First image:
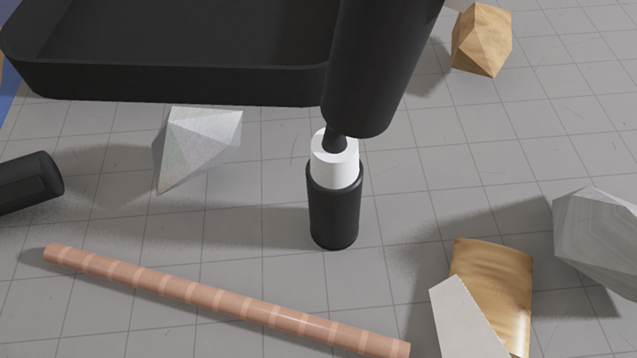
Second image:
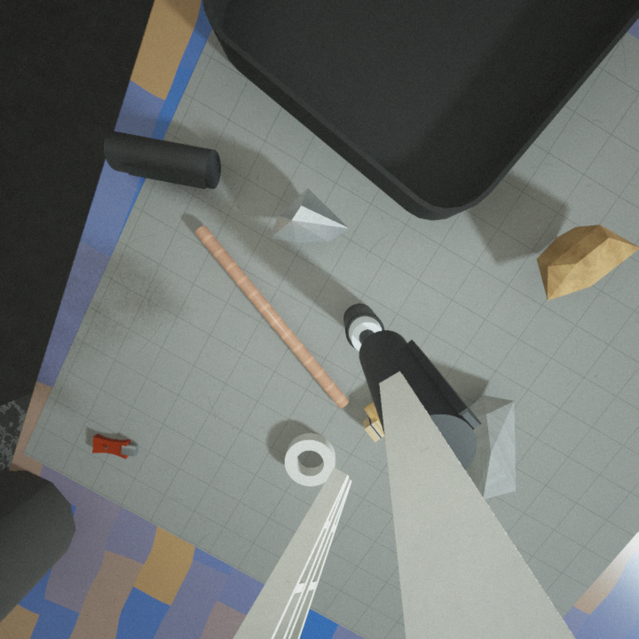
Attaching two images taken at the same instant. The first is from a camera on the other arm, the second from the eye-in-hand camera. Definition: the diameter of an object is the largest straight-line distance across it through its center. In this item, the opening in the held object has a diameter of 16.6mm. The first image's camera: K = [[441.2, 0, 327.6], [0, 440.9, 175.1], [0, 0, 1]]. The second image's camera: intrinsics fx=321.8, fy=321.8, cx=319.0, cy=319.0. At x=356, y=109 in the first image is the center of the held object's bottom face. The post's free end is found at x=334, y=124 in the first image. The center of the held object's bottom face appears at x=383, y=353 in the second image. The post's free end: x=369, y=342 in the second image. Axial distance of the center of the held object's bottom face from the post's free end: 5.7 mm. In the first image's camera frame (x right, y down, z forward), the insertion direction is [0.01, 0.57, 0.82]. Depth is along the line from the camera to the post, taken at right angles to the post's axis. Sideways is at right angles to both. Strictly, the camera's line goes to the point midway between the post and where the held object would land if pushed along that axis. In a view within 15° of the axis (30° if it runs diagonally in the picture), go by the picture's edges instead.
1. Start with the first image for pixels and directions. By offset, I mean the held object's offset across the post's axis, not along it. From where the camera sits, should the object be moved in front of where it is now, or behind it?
in front
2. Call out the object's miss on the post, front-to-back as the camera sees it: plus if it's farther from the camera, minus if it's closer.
+0.7 mm
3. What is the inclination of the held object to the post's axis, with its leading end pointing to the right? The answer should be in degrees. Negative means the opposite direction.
-9
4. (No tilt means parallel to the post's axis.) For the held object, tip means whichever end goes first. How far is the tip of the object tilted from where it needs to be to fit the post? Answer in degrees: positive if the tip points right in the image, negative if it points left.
-9°
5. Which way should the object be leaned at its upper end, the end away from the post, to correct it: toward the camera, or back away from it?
Back away from it
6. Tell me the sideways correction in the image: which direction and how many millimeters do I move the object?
Left, 5.8 mm
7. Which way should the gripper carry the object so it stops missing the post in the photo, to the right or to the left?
It should carry it to the left.
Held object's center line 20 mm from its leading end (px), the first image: x=373, y=54
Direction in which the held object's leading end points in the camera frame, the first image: [-0.15, 0.49, 0.86]
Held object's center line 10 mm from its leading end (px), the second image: x=389, y=364
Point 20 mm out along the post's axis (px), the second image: x=375, y=355
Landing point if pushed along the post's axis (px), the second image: x=381, y=349
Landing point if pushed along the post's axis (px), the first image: x=355, y=123
